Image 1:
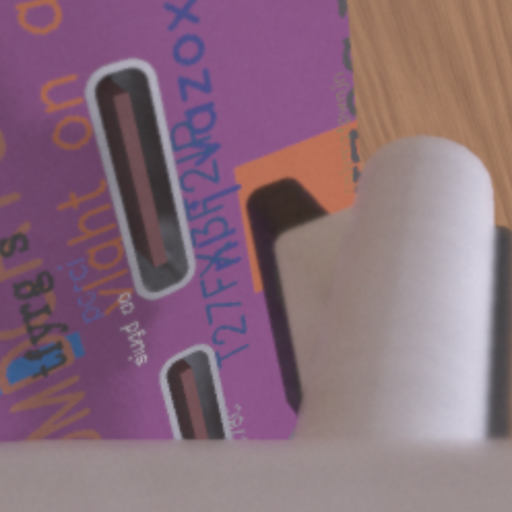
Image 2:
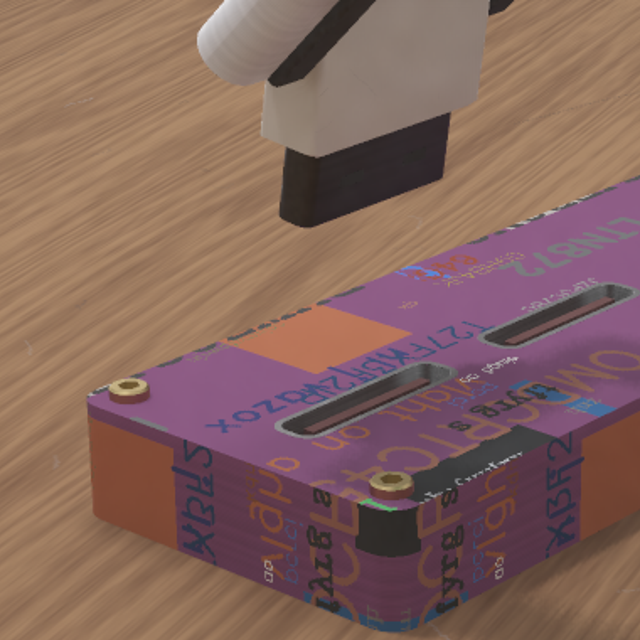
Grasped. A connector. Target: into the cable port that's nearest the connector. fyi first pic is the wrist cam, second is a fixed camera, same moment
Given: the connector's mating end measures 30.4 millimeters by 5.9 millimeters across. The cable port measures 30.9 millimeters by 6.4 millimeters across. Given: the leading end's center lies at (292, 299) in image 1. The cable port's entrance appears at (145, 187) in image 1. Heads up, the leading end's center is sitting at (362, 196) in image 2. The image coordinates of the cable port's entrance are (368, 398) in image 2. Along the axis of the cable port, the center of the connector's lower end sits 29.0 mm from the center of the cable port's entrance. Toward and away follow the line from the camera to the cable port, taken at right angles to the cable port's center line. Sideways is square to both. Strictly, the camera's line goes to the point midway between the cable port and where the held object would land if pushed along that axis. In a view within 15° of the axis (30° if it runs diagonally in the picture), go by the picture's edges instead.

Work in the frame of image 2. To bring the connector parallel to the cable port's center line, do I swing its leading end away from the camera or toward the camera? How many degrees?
toward, 4.2 degrees

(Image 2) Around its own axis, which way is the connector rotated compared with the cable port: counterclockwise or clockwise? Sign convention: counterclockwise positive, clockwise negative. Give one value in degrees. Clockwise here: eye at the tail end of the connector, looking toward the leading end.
2.7

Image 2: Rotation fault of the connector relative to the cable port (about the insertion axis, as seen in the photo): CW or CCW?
CCW

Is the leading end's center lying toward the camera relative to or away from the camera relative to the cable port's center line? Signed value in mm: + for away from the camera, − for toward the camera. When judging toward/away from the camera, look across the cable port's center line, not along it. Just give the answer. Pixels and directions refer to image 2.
2

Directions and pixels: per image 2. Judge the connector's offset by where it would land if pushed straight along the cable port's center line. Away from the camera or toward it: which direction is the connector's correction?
Toward the camera.

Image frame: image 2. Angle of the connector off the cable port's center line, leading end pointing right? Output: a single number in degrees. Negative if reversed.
-6.7

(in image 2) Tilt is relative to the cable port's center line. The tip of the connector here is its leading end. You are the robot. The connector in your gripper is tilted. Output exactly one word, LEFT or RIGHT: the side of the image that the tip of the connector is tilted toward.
LEFT
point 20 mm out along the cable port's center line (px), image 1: (232, 259)
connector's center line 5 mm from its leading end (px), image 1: (314, 325)
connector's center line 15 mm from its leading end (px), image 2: (374, 93)
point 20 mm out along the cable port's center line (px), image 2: (366, 263)
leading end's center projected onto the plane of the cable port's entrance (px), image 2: (365, 393)
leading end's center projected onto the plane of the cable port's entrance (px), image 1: (159, 190)
